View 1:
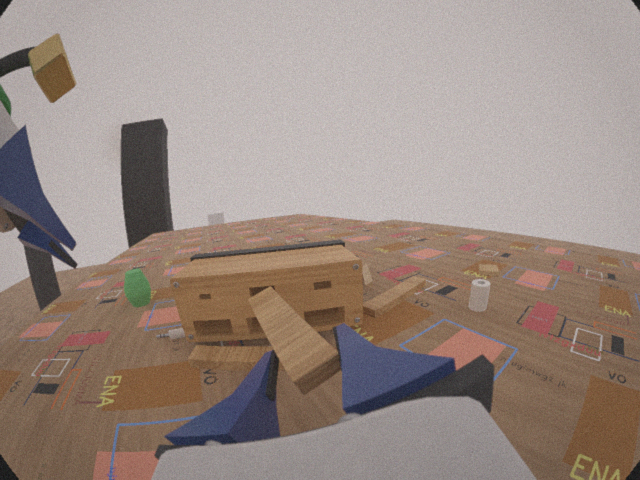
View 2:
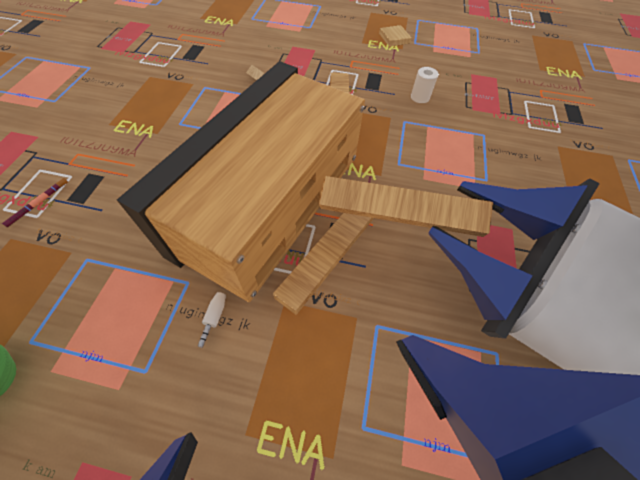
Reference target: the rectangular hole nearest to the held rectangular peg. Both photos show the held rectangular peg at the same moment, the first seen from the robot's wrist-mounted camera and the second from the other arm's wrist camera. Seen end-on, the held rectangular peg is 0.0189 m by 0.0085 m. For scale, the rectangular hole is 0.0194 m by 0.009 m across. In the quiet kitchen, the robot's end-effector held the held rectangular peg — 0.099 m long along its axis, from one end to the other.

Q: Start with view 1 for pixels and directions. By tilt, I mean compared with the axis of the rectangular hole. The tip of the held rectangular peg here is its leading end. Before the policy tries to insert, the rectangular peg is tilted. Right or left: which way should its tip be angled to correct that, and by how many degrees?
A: Right, 14 degrees

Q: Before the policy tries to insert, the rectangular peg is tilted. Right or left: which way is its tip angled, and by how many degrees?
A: Left, 14 degrees

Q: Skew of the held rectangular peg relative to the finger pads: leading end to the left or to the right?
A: Left

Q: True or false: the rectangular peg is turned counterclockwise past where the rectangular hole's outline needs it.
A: True

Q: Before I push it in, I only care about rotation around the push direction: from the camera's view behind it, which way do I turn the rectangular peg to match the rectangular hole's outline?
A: Clockwise

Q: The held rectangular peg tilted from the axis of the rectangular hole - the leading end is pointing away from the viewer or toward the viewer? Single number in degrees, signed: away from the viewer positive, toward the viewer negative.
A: +9

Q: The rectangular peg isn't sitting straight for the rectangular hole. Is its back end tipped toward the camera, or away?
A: Toward

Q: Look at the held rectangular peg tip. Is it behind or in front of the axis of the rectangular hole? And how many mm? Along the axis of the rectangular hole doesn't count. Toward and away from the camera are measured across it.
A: In front, 0.1 mm
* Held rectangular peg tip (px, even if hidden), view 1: (261, 297)
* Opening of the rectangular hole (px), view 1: (262, 292)
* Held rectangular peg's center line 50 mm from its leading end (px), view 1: (281, 324)
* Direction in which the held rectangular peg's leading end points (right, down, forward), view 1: [-0.43, -0.05, 0.90]
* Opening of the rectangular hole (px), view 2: (308, 186)
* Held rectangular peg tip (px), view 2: (322, 192)
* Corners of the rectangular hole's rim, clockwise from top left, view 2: (316, 171), (315, 181), (300, 200), (300, 191)
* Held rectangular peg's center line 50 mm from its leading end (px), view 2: (402, 205)
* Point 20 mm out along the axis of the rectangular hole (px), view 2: (335, 198)
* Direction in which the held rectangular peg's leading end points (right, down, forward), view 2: [-0.97, -0.19, 0.17]
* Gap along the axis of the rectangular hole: 10.6 mm
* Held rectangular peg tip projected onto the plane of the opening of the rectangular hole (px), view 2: (308, 185)
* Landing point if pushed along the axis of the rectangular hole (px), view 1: (262, 291)
